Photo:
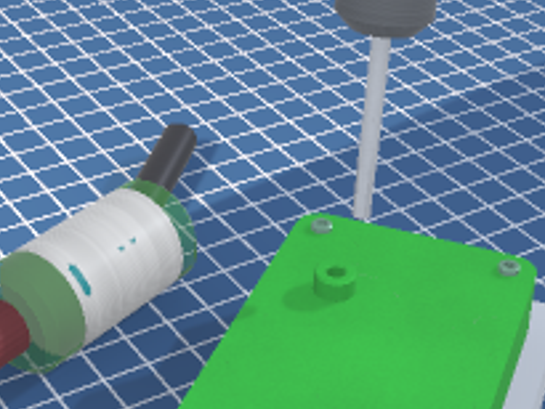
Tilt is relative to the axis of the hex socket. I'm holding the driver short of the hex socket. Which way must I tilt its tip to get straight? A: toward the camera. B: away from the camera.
B
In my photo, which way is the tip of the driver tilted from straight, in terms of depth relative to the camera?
Toward the camera
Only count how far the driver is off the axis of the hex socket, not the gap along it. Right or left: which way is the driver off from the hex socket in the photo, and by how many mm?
Right, 4.1 mm
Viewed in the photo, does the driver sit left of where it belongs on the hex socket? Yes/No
No
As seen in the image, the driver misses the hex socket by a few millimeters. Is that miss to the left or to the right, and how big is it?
To the right, 4.1 mm
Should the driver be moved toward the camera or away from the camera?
toward the camera
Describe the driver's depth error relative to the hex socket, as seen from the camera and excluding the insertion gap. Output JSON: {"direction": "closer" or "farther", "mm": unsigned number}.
{"direction": "farther", "mm": 4.8}
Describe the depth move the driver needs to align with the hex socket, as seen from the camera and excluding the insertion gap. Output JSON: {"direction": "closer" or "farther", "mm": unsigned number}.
{"direction": "closer", "mm": 4.8}
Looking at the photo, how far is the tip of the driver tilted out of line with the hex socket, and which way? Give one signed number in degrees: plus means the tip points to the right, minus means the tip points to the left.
-2°
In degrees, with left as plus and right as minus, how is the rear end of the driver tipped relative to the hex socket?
-2°
